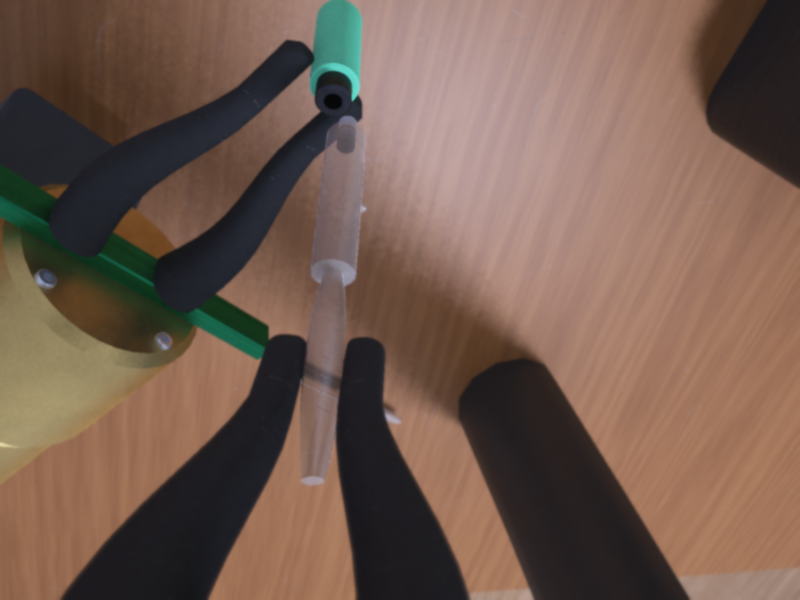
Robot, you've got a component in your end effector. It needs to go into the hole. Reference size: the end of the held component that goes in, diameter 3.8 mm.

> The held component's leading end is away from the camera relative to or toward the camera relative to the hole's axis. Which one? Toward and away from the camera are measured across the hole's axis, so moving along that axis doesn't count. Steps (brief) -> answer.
Tip at [348, 122], hole at [333, 101]
Gap along the axis ≈ 4.6 mm
Pushed straight in, it lands at [348, 109]
Its miss has a component of 6.2 px away from the camera
Scale that way ≈ 3.88 px/mm
Offset = 6.2 / 3.88 = 1.6 mm
Final answer: away
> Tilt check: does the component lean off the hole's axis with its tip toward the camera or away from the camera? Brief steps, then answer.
Tip at [348, 122]
50 mm back along its center line: [328, 316]
If it were straight, that would be at [338, 304]
The difference has a component of 13.4 px away from the camera
At about 3.61 px/mm, that's 13.4 / 3.61 = 3.7 mm
Its tail end leans asin(3.7 / 50) = 4° that way, so its tip points toward the camera
Final answer: toward
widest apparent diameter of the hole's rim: 19 px
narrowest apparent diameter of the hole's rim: 16 px
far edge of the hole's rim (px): [332, 109]
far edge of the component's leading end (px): [347, 129]
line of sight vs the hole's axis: 36°
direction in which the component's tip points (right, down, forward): [0.03, -0.82, 0.57]
